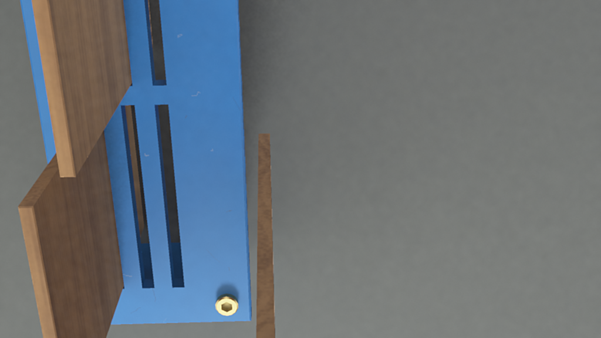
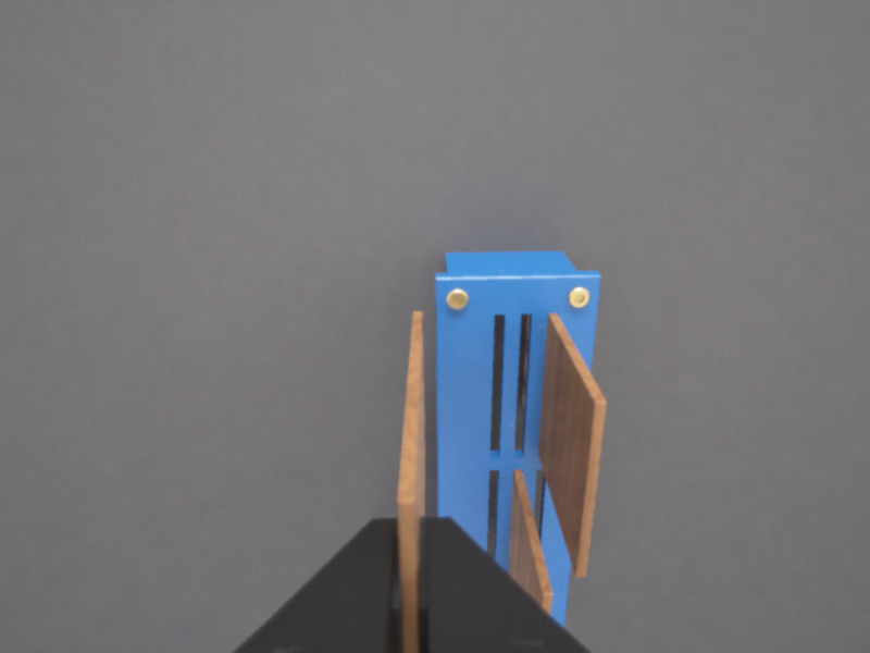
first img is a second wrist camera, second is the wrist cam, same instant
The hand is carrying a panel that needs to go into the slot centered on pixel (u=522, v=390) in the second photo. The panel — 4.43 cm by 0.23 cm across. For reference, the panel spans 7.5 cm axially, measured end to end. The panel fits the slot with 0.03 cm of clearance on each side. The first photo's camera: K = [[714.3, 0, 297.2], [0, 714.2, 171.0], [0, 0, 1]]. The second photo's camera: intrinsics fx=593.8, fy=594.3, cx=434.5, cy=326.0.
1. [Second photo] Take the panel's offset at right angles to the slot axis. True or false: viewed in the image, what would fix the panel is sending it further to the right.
True
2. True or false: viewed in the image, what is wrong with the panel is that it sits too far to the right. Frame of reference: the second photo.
False
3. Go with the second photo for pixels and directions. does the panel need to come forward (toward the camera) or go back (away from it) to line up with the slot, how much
back, 8.0 mm
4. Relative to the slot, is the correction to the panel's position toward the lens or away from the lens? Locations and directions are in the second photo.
Away from the lens
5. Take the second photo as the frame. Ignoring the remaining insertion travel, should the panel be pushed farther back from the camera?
Yes.
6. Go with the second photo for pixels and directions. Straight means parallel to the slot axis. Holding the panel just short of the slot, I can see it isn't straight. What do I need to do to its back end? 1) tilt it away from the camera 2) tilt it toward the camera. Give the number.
1
